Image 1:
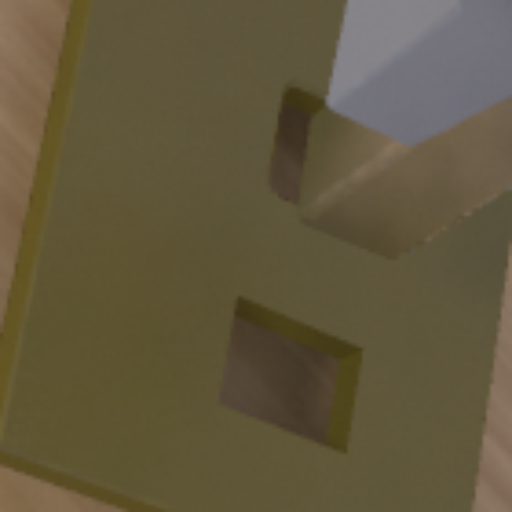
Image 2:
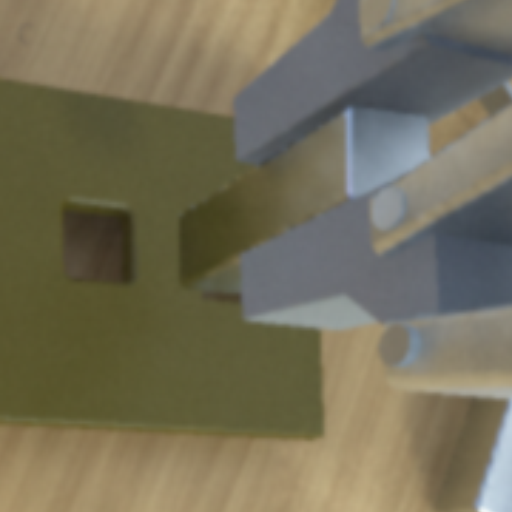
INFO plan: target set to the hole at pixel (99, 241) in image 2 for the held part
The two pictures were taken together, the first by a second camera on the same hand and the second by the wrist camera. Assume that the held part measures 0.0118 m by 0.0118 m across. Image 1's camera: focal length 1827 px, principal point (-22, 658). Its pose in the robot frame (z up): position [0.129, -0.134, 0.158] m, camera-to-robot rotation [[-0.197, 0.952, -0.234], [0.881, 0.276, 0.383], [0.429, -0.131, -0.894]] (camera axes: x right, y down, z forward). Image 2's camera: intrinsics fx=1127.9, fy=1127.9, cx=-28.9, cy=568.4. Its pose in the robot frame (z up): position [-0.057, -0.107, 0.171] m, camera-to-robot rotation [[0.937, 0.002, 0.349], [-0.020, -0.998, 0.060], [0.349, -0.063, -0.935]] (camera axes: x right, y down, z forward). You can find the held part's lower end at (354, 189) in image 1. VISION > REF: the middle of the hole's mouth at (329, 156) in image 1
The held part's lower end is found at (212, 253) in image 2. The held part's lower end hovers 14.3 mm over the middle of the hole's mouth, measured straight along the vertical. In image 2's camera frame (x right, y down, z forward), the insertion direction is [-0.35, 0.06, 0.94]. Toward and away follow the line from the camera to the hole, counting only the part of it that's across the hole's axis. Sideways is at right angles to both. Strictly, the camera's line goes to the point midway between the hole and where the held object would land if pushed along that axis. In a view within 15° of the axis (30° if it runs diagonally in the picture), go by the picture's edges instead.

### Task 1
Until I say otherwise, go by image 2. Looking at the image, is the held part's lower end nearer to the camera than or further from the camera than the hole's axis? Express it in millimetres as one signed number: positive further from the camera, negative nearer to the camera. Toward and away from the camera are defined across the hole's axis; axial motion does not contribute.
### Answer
+6.7
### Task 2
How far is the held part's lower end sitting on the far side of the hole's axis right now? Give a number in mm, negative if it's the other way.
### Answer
+6.7
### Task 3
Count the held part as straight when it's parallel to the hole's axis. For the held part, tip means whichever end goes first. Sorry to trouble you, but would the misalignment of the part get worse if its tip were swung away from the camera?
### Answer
Yes
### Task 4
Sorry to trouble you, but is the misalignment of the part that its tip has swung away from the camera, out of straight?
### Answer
Yes
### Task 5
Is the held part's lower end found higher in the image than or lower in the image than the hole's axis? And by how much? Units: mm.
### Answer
Lower, 11.3 mm
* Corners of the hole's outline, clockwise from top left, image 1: (289, 79), (386, 126), (369, 233), (270, 187)
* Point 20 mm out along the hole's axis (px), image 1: (456, 77)
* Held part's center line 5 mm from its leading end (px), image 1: (385, 166)
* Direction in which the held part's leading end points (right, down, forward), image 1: [-0.39, 0.18, 0.90]
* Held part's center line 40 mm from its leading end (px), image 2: (383, 161)
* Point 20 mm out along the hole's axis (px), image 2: (161, 195)
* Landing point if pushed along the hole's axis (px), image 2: (164, 281)
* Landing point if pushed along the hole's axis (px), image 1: (267, 239)
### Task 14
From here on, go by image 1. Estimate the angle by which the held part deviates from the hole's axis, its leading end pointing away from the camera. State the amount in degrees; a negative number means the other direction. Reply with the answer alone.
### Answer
0
